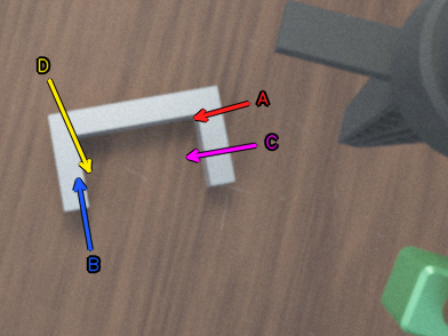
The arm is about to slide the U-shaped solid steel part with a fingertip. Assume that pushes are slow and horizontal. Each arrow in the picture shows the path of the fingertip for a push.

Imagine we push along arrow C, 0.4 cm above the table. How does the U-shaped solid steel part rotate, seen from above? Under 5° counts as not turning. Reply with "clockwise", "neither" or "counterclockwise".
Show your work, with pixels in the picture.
The push goes from (255, 145) to (188, 157).
In the picture, it goes mostly left.
The center of mass is at (137, 136).
The push's line passes below the center of mass.
Pushing left, below the center of mass, turns it clockwise.
Answer: clockwise
